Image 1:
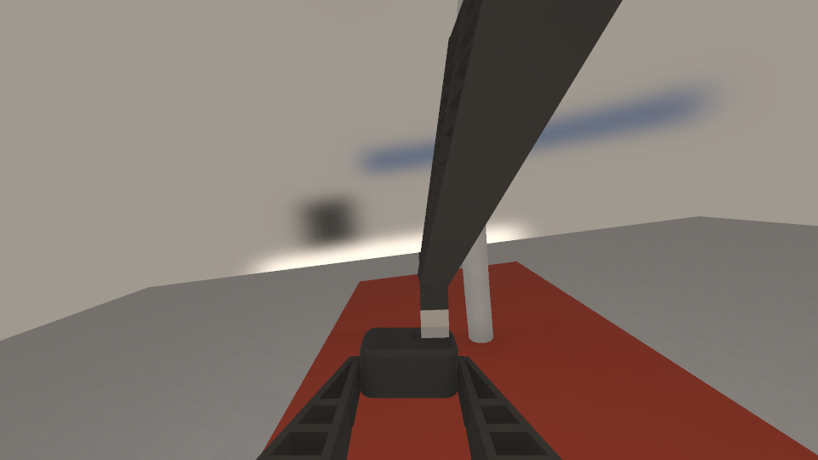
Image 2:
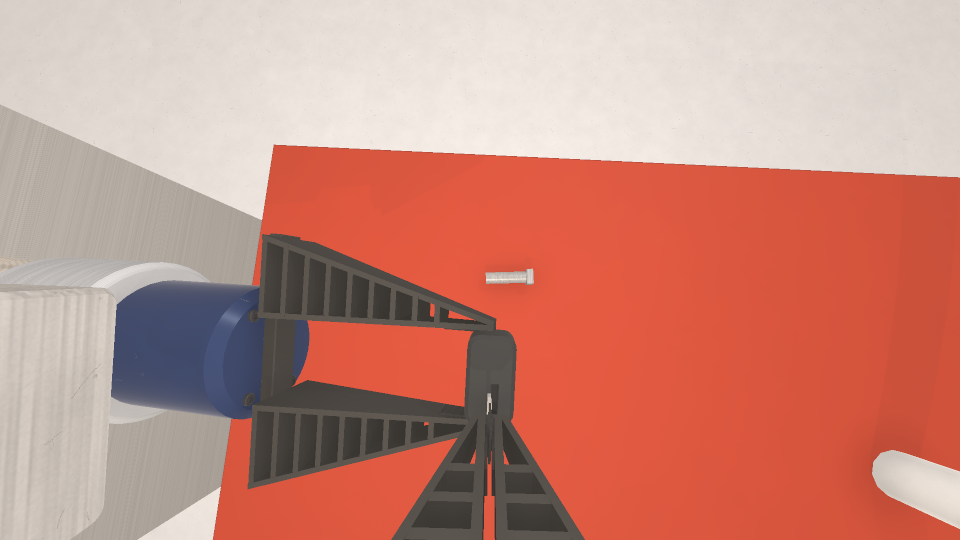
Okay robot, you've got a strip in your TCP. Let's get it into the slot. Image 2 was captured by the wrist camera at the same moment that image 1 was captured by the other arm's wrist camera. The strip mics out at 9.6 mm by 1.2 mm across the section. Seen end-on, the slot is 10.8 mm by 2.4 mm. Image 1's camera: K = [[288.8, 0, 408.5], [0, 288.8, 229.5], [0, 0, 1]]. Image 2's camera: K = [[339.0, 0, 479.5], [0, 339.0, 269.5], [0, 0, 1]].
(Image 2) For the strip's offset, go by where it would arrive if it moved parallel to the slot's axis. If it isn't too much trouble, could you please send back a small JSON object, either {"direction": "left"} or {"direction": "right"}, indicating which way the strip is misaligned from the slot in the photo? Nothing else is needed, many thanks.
{"direction": "left"}
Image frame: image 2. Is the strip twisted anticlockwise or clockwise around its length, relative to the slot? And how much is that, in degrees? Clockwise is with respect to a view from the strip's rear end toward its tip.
0 deg
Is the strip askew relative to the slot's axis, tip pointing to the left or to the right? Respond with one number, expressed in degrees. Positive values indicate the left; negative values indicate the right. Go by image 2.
1
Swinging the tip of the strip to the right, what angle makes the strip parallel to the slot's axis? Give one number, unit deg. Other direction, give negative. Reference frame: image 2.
1
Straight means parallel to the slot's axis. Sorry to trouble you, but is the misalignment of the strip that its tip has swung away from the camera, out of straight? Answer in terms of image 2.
Yes
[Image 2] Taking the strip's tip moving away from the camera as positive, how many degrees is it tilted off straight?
2°
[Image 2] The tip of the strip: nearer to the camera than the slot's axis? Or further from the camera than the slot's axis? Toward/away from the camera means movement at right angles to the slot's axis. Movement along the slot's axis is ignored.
Further
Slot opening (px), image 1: (427, 335)
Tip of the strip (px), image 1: (435, 337)
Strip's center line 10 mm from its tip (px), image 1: (434, 309)
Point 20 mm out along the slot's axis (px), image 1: (427, 280)
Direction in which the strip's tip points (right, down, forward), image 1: [0.03, 0.99, 0.12]
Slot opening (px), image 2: (494, 399)
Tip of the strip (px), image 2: (488, 406)
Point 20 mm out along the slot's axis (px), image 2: (494, 423)
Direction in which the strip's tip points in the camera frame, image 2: [0.01, 0.04, 1.00]
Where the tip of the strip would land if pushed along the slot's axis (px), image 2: (488, 406)
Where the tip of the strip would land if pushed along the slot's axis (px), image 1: (435, 337)
